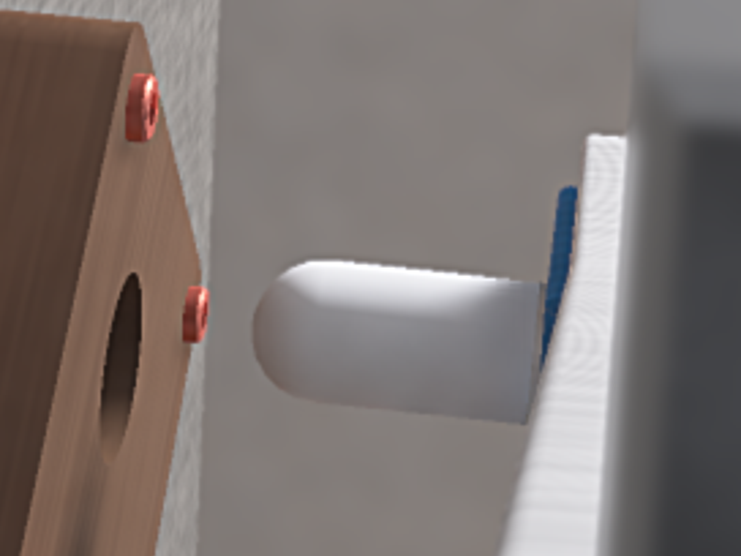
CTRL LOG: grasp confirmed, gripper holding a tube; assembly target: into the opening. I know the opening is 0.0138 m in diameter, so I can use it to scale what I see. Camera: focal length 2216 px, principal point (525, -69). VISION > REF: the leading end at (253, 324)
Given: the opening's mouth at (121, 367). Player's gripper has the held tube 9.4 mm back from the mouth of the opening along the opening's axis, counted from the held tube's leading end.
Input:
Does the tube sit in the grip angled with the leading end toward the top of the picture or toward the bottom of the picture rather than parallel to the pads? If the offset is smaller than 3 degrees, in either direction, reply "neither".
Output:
neither
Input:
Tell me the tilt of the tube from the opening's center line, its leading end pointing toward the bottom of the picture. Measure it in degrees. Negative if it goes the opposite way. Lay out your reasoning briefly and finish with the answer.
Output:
Leading end at (253, 324)
20 mm back along its center line: (532, 353)
If it were straight, that would be at (532, 351)
The difference has a component of 2.0 px toward the bottom of the picture
At about 14.28 px/mm, that's 2.0 / 14.28 = 0.1 mm
Its back end leans asin(0.1 / 20) = 0° that way
So: 0
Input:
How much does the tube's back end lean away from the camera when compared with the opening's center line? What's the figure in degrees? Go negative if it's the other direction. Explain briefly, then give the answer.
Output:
If it were straight, the tube would be seen about 83° from end-on
It's seen about 83° from end-on
Its back end leans 83 - 83 = 0°
So: 0
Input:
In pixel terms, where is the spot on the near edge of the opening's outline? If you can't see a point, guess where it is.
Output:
(103, 367)
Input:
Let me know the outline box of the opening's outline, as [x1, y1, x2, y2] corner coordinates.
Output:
[99, 272, 142, 464]
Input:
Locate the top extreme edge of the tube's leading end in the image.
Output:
(255, 310)
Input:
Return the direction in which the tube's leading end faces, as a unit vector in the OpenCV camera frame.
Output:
[-0.99, -0.10, 0.01]
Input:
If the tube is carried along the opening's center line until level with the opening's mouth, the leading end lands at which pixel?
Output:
(123, 311)
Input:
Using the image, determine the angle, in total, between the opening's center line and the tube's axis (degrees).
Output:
1 degree
